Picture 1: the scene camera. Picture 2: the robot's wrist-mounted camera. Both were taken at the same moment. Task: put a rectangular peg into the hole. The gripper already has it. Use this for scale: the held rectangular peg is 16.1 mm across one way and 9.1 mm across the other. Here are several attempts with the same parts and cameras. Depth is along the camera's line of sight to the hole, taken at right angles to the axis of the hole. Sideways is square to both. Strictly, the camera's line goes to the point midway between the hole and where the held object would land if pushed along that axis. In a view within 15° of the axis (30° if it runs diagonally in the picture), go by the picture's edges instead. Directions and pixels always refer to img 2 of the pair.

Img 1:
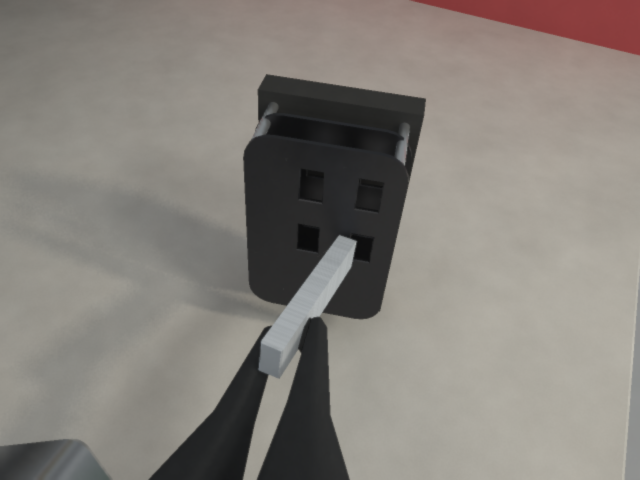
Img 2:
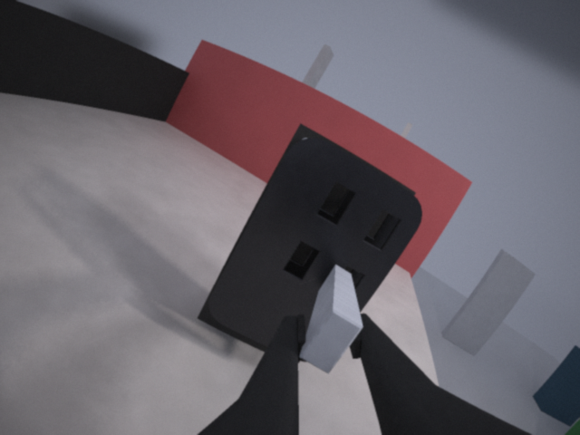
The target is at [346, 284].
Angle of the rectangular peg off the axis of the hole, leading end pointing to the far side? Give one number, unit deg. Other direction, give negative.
16
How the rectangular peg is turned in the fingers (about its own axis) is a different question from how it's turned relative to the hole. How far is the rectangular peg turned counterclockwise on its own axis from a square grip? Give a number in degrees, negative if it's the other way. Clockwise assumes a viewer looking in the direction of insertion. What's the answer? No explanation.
-33
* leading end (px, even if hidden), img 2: [334, 282]

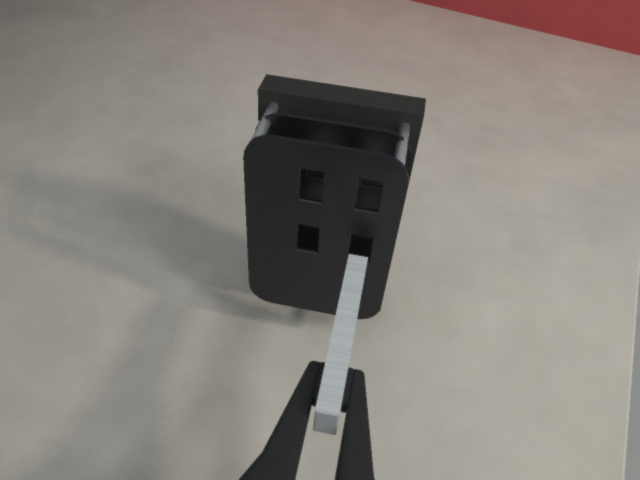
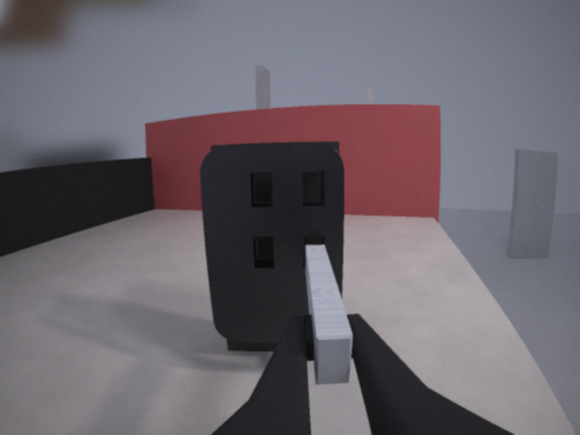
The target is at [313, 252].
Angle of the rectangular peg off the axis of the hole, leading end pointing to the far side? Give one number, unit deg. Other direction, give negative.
0
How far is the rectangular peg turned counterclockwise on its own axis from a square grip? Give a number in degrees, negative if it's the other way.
0
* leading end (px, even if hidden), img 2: [315, 260]

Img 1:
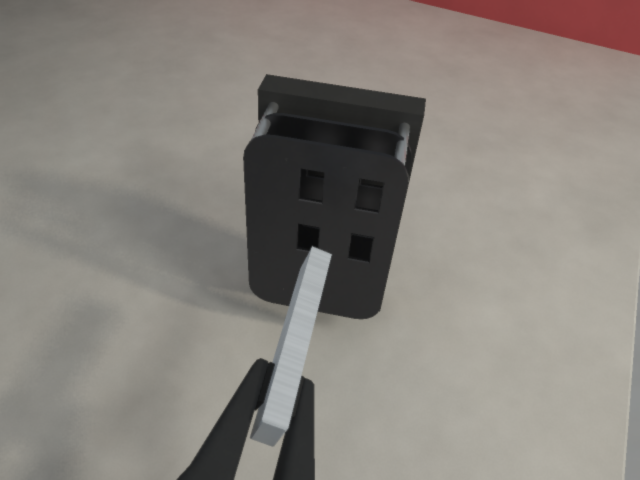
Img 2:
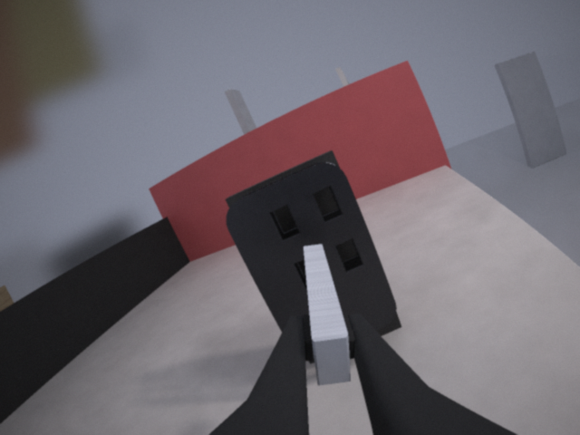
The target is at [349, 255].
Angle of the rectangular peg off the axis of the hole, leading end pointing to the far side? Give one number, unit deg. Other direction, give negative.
0
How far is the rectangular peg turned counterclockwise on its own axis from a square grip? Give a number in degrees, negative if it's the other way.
6
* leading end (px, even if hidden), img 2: [314, 260]

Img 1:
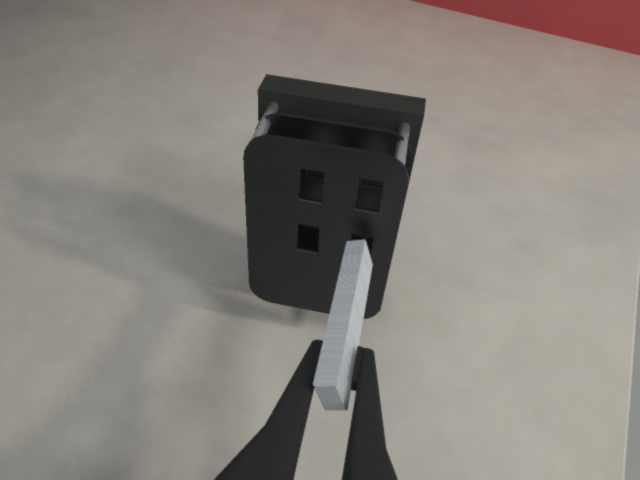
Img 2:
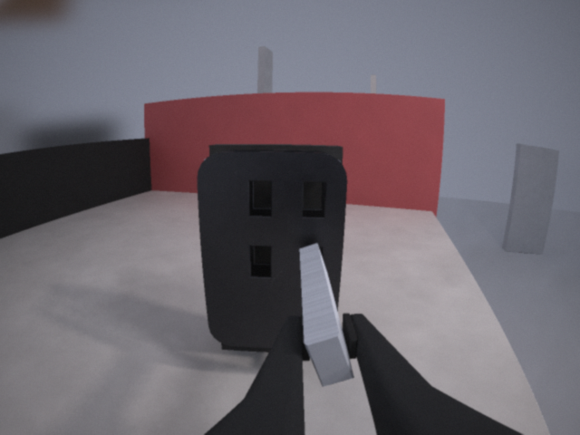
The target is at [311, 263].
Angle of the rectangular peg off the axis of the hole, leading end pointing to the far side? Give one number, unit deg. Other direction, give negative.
4
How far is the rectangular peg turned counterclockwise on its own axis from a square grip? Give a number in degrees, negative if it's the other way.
18
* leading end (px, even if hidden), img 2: [313, 260]
